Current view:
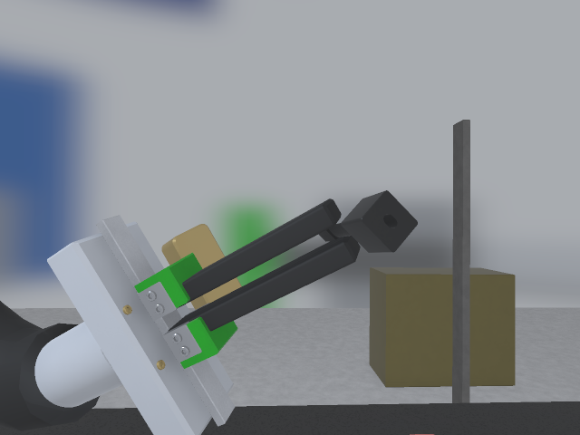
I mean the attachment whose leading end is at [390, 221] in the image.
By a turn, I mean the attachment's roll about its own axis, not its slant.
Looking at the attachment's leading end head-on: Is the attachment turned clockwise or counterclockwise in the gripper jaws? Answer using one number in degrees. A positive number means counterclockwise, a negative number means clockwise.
16
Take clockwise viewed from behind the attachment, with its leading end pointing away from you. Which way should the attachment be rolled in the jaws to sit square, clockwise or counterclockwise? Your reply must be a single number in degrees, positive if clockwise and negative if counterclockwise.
-16
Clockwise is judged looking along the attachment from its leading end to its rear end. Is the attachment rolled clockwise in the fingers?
No
